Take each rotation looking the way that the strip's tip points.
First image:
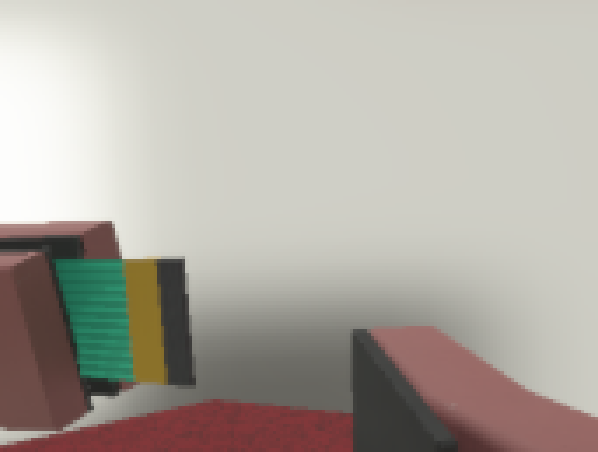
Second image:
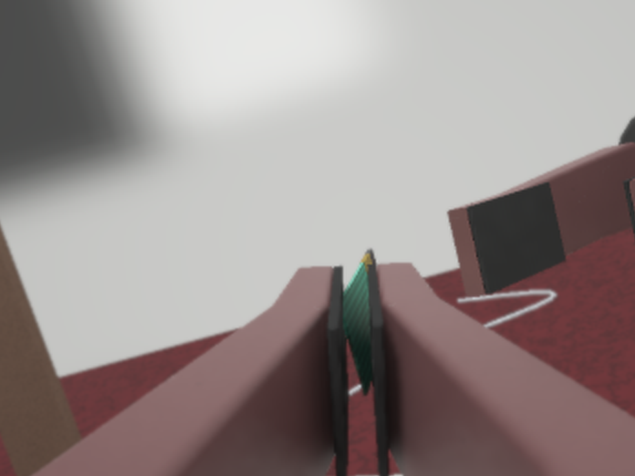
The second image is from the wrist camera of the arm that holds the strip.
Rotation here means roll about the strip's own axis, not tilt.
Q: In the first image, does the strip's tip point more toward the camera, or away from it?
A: toward
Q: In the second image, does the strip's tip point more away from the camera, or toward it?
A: away
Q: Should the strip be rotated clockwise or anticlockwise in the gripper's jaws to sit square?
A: clockwise
